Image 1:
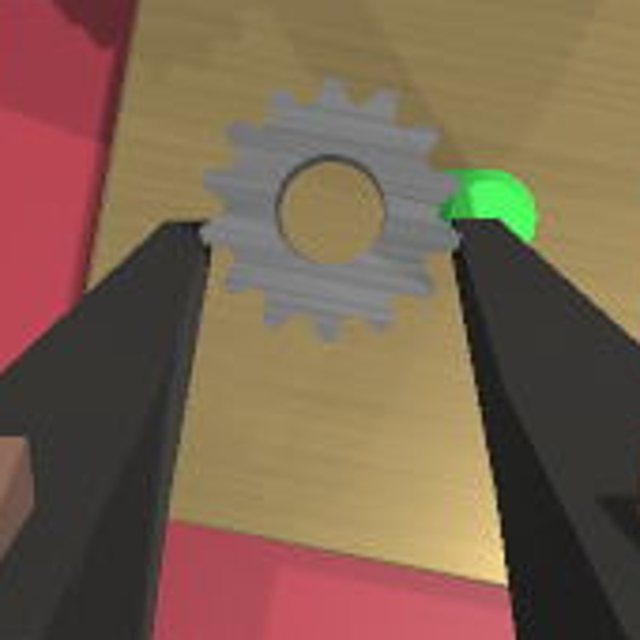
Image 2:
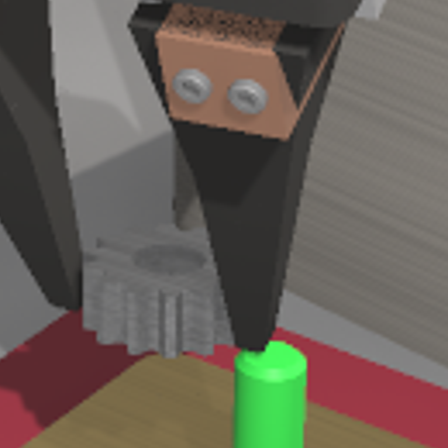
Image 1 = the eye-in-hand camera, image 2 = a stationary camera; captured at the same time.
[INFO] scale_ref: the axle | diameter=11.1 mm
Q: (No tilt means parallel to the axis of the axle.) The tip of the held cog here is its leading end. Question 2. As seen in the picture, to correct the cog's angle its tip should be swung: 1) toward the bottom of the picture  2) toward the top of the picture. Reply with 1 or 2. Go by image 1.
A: 2
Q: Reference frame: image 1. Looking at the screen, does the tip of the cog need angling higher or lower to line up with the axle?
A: Higher
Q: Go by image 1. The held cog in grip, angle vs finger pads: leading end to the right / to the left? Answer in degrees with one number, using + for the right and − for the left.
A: 1
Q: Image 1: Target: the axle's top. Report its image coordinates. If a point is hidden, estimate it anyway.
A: [488, 218]
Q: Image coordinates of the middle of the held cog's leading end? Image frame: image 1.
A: [331, 213]
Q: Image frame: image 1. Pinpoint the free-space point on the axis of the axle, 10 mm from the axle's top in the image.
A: [502, 222]
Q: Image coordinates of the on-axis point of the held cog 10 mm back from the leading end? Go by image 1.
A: [330, 209]
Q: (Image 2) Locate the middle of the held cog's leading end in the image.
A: [168, 319]
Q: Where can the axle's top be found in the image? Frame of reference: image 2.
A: [271, 354]
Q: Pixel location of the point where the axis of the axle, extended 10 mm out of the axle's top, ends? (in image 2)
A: [273, 299]
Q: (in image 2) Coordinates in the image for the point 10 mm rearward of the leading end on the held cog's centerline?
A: [169, 262]
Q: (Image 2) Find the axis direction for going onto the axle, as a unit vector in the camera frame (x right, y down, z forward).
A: [0.03, 0.91, 0.42]
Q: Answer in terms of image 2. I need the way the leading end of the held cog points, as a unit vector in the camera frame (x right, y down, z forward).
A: [0.03, 0.94, 0.34]
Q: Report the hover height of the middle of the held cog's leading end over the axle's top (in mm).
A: 1.3 mm
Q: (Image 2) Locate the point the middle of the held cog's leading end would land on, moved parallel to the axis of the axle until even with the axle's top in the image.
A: [168, 326]
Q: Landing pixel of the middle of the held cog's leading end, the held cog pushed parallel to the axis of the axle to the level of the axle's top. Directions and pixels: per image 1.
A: [331, 213]
